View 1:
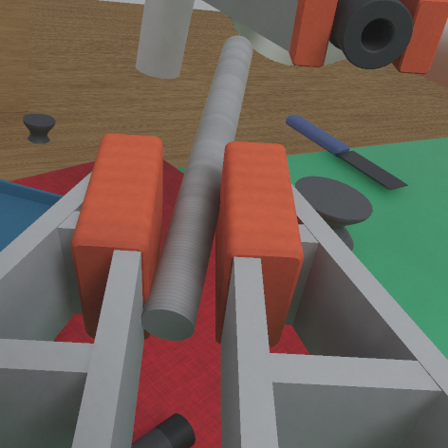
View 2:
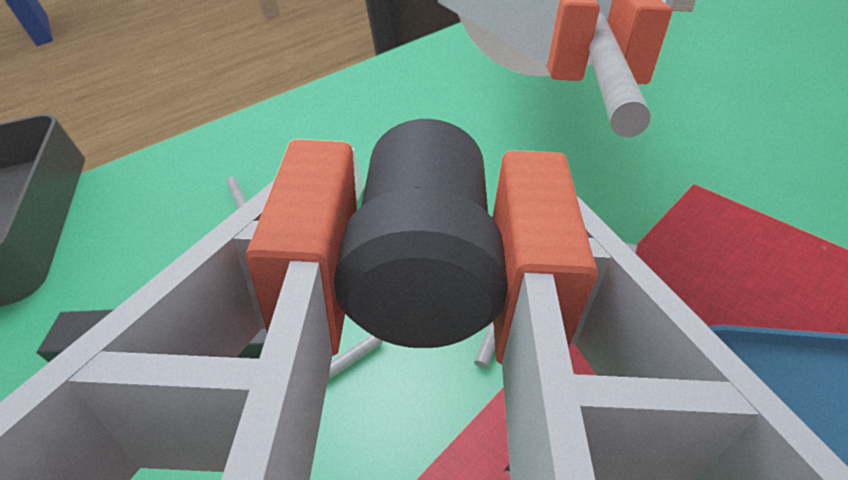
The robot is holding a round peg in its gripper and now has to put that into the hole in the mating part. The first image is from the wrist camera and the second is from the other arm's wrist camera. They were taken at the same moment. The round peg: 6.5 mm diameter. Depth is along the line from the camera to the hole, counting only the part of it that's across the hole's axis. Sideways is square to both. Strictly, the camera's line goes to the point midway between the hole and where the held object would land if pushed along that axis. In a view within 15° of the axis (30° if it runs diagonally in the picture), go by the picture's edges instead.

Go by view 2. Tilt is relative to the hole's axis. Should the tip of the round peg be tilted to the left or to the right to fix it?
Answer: The tip should be tilted to the right.
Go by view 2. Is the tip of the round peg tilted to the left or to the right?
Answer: The tip is tilted to the left.
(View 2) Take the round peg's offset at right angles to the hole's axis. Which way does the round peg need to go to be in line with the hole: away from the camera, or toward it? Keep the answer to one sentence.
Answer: It needs to go toward the camera.
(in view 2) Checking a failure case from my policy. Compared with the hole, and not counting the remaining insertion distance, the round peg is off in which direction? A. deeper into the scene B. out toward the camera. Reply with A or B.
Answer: A
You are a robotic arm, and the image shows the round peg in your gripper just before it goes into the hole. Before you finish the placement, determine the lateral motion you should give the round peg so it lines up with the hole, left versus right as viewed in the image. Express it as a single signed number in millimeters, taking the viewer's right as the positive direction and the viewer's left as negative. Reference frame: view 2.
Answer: -32.1 mm
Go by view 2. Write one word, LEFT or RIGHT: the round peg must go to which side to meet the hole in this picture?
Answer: LEFT
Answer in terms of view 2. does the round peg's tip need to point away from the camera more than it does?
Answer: yes
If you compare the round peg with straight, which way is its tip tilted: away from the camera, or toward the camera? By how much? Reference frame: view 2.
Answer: Toward the camera, 11 degrees
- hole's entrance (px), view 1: (377, 35)
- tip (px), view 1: (237, 50)
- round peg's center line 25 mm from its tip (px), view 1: (220, 115)
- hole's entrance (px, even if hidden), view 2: (427, 167)
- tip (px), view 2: (630, 119)
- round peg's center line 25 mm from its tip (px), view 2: (613, 74)
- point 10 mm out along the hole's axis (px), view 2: (428, 130)
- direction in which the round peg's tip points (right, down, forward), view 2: [-0.17, 0.57, -0.81]
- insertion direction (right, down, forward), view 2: [-0.03, 0.69, -0.72]
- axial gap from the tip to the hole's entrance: 16.7 mm
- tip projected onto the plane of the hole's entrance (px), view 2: (658, 179)
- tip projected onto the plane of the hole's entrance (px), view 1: (234, 26)
